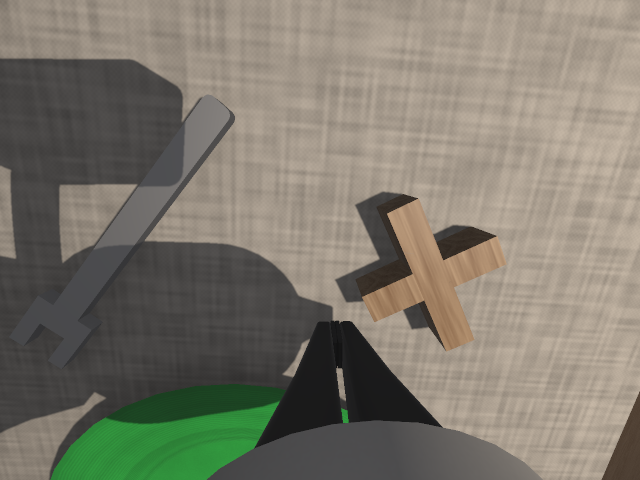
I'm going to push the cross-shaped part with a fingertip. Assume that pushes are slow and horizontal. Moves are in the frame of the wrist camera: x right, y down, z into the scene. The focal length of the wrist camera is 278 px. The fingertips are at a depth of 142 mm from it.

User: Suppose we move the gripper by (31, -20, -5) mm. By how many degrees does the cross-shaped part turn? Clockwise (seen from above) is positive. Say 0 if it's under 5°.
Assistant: 0
